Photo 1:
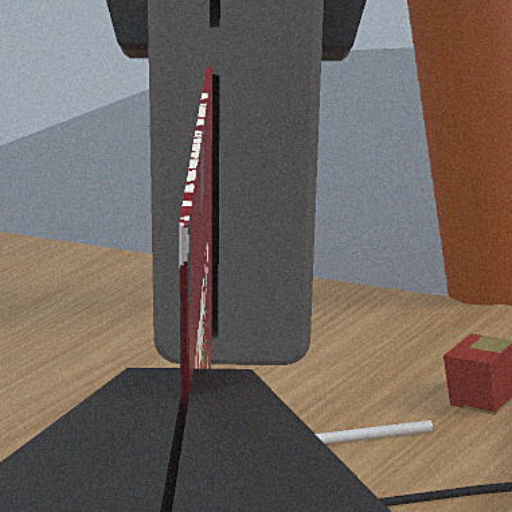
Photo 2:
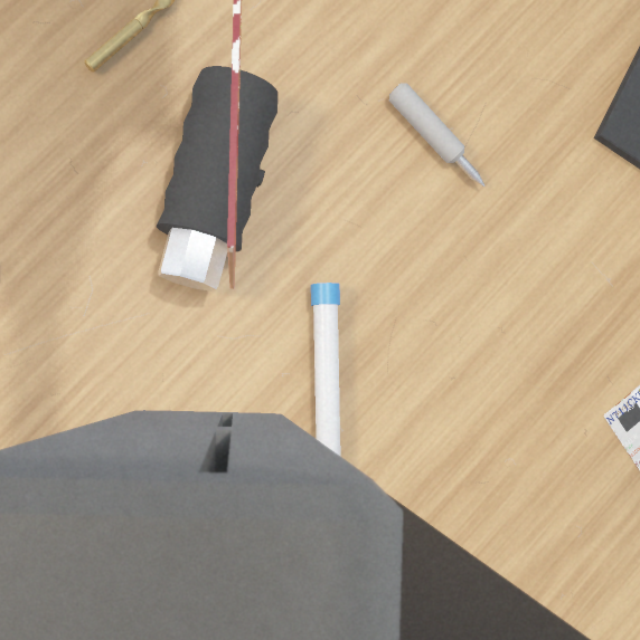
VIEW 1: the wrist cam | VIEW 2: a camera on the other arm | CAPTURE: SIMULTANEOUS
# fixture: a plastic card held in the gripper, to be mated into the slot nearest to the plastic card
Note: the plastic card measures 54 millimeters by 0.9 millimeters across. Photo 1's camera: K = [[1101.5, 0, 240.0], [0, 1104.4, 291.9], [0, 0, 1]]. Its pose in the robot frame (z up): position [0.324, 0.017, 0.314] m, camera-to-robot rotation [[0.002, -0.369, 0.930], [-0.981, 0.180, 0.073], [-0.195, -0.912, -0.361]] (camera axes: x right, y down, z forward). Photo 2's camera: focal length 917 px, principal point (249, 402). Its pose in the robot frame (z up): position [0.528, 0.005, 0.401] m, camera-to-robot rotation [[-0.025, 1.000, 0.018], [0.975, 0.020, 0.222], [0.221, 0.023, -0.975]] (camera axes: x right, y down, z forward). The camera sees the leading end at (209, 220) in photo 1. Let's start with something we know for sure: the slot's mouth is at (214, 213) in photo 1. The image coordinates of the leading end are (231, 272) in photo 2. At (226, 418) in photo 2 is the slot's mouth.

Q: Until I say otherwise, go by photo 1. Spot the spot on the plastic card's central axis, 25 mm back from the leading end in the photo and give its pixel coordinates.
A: (204, 269)
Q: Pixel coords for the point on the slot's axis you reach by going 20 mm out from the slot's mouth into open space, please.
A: (211, 246)
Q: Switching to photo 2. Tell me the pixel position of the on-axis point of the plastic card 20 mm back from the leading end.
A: (234, 147)
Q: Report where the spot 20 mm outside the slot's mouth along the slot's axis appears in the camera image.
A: (229, 299)
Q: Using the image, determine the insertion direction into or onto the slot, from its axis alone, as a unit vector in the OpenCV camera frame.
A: [-0.03, 1.00, 0.02]
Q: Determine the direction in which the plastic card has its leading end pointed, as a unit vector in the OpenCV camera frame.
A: [-0.03, 1.00, 0.02]
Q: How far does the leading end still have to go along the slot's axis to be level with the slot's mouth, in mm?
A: 24 mm
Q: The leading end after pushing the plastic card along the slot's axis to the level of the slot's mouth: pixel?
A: (227, 420)
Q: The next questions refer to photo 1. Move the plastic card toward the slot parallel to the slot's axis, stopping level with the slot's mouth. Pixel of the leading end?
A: (212, 183)
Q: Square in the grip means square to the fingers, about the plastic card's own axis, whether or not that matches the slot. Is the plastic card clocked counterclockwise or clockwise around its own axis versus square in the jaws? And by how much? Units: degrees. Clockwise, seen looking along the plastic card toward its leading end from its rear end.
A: 0.0°
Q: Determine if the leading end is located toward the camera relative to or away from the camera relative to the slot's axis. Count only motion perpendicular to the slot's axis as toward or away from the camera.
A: toward
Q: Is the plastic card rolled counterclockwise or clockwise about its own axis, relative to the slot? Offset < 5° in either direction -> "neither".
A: neither
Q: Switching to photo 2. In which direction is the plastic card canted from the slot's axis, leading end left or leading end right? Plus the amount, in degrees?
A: 0.0°
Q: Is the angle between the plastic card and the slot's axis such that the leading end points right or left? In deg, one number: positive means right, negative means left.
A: 0.0
